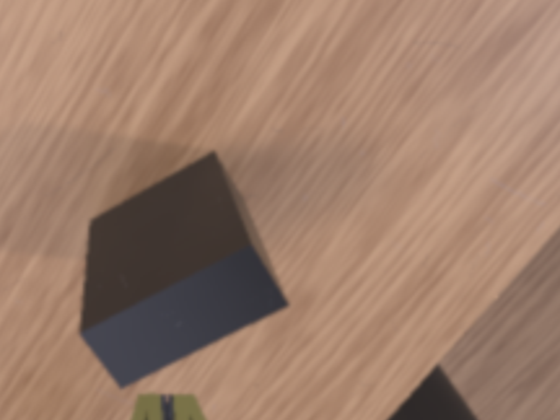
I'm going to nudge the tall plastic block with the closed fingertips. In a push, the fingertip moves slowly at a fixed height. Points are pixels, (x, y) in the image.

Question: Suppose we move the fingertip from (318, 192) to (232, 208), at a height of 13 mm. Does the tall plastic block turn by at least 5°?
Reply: No
